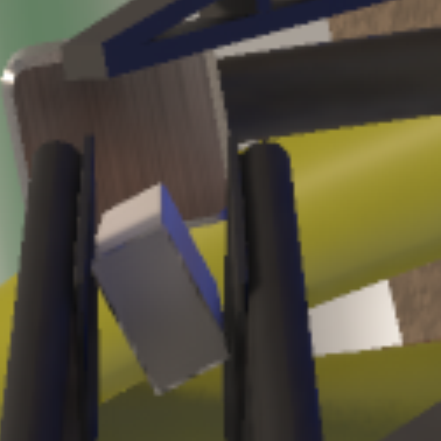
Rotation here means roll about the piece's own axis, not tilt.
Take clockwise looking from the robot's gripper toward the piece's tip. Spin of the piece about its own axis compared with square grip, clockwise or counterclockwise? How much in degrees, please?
counterclockwise, 28°
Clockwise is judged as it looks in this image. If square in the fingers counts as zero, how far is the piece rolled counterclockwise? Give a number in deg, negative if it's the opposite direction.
+28
